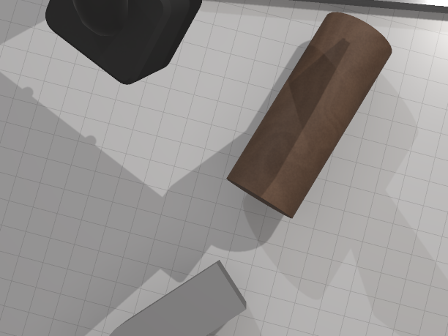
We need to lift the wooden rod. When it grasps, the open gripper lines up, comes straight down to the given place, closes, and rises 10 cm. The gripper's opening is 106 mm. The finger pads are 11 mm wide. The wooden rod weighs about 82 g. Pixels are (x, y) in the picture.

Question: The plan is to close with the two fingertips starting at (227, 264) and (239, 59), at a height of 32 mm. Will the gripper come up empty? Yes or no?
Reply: Yes
